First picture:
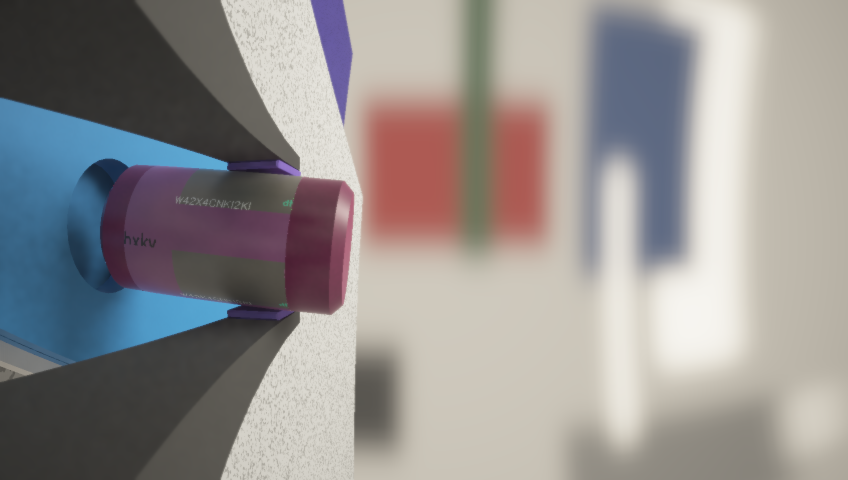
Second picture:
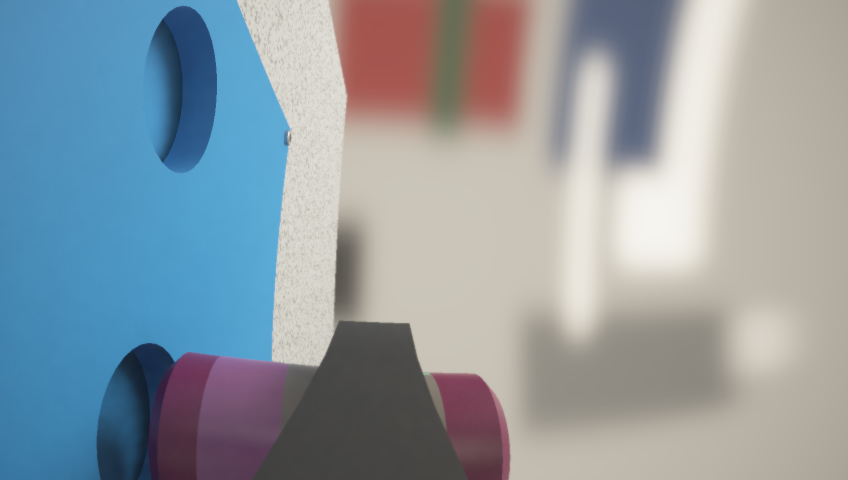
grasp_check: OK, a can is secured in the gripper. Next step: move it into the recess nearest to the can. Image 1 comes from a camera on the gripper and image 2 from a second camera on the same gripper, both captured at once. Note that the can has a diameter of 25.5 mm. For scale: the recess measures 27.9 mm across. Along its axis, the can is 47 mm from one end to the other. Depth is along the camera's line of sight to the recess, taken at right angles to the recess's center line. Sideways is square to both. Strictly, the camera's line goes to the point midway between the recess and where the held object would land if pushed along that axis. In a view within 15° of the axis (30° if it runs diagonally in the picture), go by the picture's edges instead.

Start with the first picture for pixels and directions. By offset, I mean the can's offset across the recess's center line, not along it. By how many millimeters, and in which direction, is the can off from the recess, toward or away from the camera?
1.4 mm away from the camera
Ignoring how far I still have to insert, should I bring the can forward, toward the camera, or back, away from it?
I should bring it forward.
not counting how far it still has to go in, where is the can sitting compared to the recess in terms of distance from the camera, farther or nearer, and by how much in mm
farther, 1.4 mm
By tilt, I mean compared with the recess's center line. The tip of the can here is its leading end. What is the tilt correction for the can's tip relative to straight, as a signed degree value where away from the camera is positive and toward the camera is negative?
+6°
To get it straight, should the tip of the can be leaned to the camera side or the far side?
Lean it 6° to the far side.
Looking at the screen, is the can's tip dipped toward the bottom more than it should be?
No
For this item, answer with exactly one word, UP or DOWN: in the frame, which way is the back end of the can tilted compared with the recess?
DOWN
